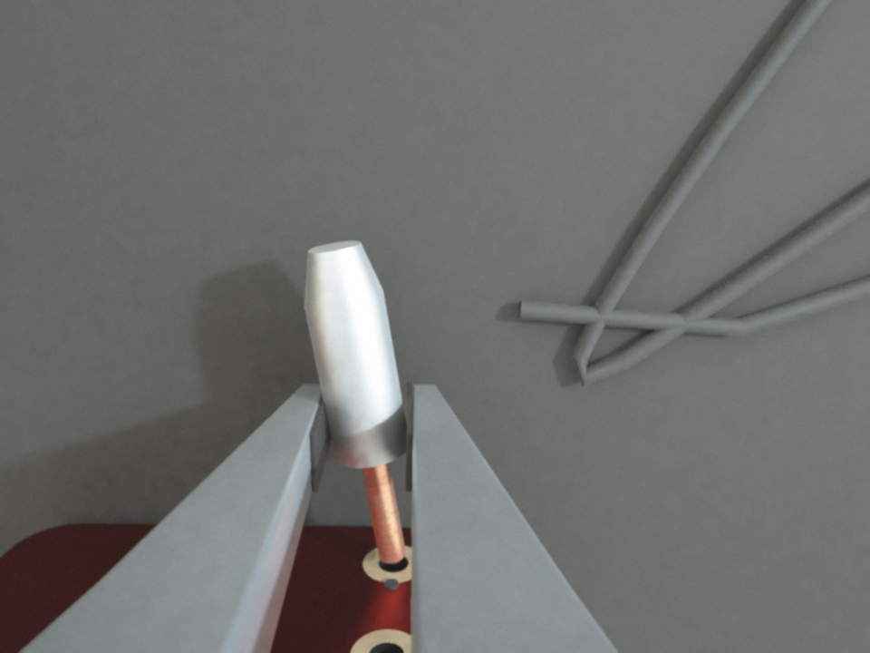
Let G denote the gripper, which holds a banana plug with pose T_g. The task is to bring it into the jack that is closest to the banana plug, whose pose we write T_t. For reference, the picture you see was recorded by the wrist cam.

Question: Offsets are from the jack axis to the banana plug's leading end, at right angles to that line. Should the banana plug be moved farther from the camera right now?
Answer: Yes
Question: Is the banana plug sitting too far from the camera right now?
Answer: No
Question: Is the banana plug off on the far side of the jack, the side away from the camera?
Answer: No
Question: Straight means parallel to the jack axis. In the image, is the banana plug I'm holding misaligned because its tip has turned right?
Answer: Yes
